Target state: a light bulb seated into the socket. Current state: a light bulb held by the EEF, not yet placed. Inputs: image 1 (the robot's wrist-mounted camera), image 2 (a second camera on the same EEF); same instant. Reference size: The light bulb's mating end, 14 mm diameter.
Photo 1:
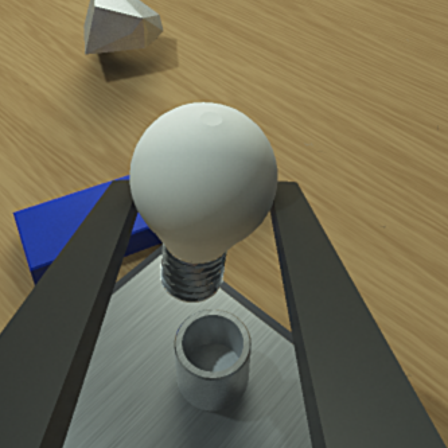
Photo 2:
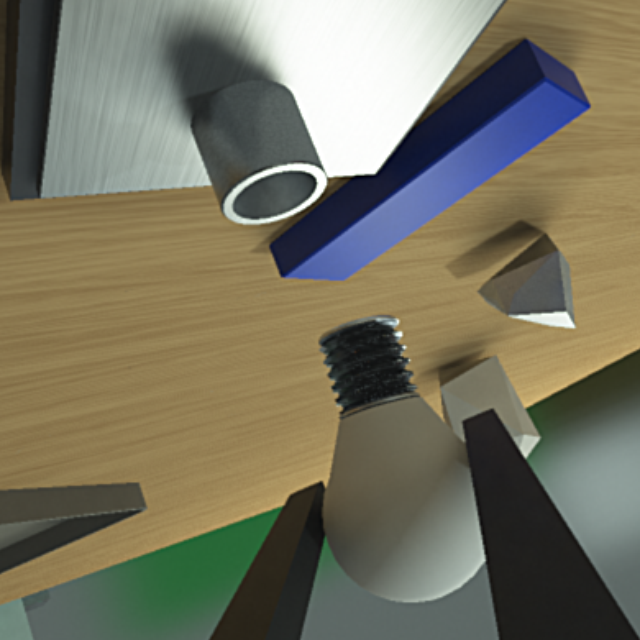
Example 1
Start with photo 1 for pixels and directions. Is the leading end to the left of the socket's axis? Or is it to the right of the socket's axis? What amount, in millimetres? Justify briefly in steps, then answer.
Leading end at (191, 277), socket at (212, 342)
Gap along the axis ≈ 28.0 mm
Pushed straight in, it lands at (193, 345)
Its miss has a component of 18.9 px to the left
Scale that way ≈ 4.0 px/mm
Offset = 18.9 / 4.0 = 4.7 mm
So: Left, 4.7 mm
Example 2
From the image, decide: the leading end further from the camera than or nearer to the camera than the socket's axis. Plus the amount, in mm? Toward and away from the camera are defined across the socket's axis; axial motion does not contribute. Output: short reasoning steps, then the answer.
Photo 1: leading end at (191, 277), socket at (212, 342)
Photo 2: leading end at (357, 328), socket at (275, 195)
Let g be the gap along the axis, d the offset away from photo 1's camera, and s the offset to the right in photo 1
s ≈ -4.7 mm
In photo 1 it looks 13.3 mm out along the axis: 0.5 g + 0.86 d + 0.03 s = 13.3
In photo 2 it looks 24.1 mm out along the axis: 0.89 g + 0.44 d + 0.11 s = 24.1
Solving: g = 28.0 mm, d = -0.6 mm
So: Nearer, 0.6 mm
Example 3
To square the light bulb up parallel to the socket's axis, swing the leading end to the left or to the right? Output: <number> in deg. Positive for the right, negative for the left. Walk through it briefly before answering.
Leading end at (191, 277)
30 mm back along its center line: (203, 178)
If it were straight, that would be at (187, 181)
The difference has a component of 16.4 px to the right
At about 5.3 px/mm, that's 16.4 / 5.3 = 3.1 mm
Its rear end leans asin(3.1 / 30) = 6° that way, so its leading end points to the left
So: 6
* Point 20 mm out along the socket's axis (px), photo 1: (212, 295)
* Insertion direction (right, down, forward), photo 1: [-0.01, 0.77, 0.63]
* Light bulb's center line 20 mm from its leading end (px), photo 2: (391, 445)
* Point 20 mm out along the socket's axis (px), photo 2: (316, 298)
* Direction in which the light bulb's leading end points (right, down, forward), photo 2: [-0.29, -0.95, 0.14]
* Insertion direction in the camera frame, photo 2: [-0.38, -0.91, 0.18]
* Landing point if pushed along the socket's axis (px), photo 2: (297, 182)
